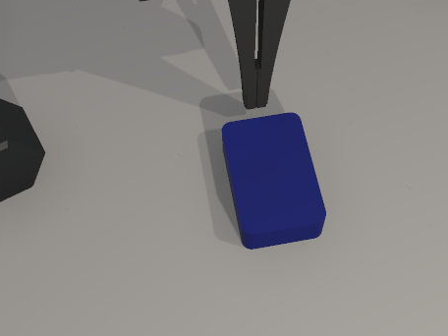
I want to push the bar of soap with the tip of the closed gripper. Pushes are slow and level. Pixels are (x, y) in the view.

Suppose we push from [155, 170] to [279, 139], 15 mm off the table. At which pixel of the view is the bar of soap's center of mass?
[271, 179]

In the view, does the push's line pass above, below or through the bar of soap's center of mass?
Above it

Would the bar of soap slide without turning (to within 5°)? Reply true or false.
false
